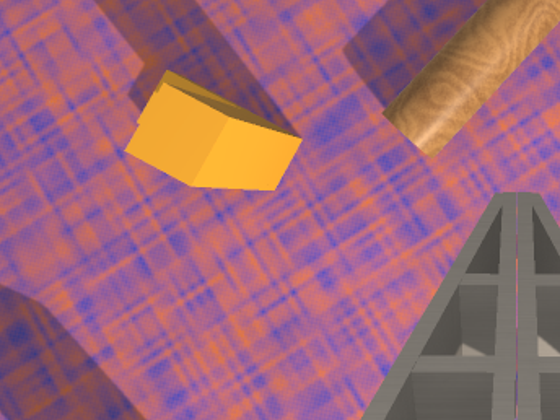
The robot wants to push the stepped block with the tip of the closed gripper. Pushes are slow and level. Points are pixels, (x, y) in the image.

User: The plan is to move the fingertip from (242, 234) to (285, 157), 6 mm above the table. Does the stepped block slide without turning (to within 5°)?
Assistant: No

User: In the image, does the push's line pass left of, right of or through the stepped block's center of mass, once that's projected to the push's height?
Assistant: Right of it

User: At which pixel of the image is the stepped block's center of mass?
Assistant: (220, 138)

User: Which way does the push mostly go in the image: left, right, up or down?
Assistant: up
